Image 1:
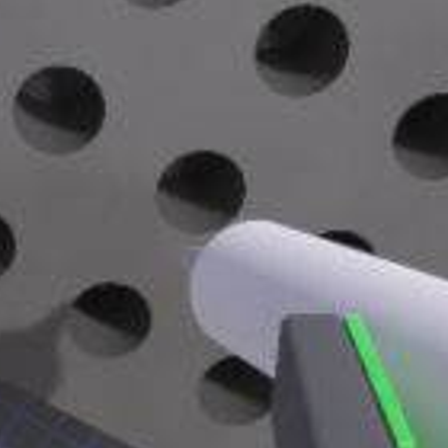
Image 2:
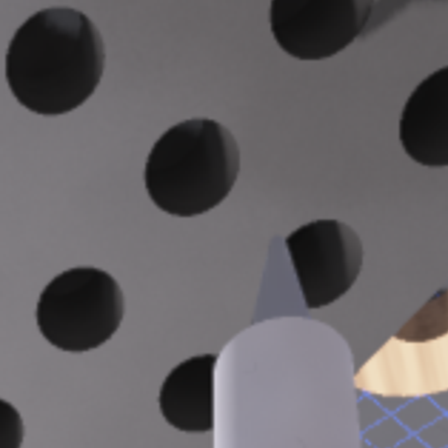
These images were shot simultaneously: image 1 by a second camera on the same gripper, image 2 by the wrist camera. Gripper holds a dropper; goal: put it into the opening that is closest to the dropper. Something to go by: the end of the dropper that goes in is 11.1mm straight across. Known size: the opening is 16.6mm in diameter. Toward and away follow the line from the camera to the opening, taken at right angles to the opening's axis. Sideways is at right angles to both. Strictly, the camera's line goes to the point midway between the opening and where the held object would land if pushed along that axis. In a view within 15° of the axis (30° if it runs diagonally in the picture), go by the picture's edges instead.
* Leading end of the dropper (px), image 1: [184, 253]
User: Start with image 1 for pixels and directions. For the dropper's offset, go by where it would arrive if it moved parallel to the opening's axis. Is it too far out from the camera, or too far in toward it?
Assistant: Too far in toward the camera, 5 mm.
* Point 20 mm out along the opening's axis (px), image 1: [217, 237]
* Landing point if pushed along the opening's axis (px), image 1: [162, 182]
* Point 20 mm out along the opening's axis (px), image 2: [217, 203]
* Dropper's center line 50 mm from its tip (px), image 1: [304, 311]
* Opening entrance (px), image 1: [200, 193]
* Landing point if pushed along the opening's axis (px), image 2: [230, 183]
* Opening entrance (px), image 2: [192, 168]
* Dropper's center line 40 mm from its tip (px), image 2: [284, 412]
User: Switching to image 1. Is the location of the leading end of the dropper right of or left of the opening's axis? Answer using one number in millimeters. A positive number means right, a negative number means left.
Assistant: -6
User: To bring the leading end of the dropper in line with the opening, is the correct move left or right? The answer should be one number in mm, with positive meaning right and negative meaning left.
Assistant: 6
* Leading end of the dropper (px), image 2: [277, 241]
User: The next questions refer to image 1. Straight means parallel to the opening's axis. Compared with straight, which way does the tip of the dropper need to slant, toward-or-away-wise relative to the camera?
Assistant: Toward the camera
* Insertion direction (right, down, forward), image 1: [-0.01, -0.48, 0.88]
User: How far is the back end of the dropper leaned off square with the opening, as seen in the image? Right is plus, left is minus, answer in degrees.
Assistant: 14°
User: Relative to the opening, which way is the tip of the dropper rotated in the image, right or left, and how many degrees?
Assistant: Left, 14 degrees
